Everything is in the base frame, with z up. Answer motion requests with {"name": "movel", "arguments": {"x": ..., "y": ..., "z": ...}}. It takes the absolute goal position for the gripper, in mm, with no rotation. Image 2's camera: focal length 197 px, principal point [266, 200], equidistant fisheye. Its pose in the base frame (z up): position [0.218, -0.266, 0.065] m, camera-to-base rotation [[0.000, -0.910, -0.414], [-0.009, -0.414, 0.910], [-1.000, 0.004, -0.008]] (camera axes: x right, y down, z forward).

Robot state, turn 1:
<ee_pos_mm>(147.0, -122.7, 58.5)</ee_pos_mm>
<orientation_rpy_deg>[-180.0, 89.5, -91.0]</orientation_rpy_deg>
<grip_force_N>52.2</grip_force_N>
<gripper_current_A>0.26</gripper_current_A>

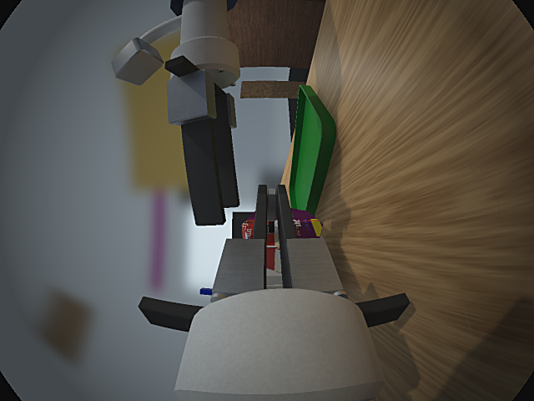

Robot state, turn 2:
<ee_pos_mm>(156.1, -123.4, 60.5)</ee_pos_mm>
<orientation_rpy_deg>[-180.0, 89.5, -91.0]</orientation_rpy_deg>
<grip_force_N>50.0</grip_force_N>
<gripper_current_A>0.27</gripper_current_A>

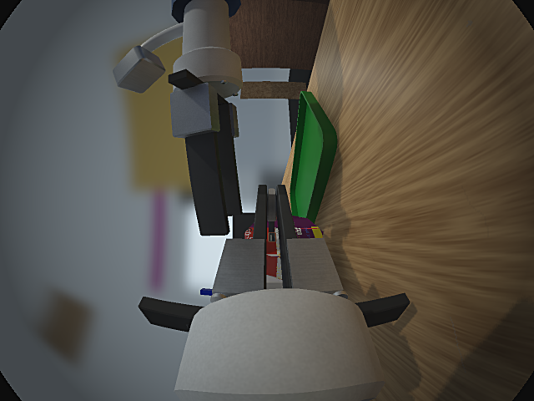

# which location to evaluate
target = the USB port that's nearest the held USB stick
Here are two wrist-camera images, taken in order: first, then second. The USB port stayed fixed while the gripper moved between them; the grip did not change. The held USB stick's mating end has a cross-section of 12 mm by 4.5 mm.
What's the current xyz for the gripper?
(156.1, -123.4, 60.5)

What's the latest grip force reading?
50.0 N

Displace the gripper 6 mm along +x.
{"name": "movel", "arguments": {"x": 162.1, "y": -123.4, "z": 60.5}}
